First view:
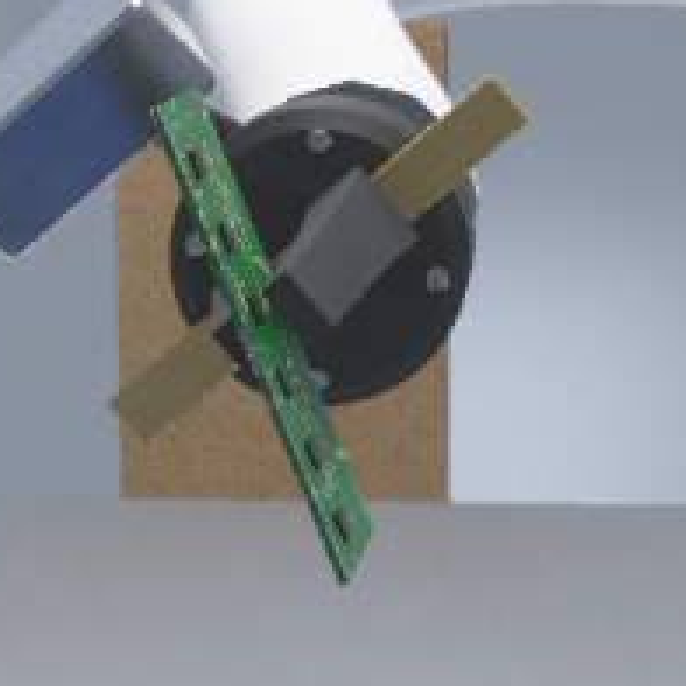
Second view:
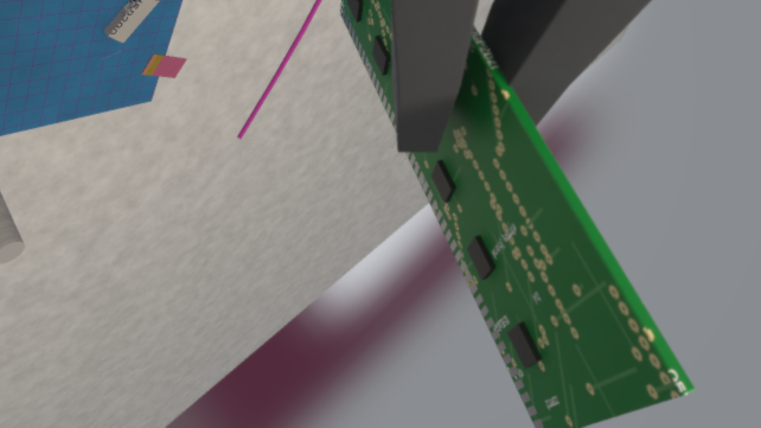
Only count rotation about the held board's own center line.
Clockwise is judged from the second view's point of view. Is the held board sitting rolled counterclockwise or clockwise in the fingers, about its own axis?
Counterclockwise
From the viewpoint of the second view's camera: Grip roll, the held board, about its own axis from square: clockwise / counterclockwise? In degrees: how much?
19 degrees counterclockwise
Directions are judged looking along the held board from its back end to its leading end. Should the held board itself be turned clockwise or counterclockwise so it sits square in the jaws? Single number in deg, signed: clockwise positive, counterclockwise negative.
+19
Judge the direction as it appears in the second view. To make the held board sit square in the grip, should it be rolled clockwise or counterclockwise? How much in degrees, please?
19 degrees clockwise
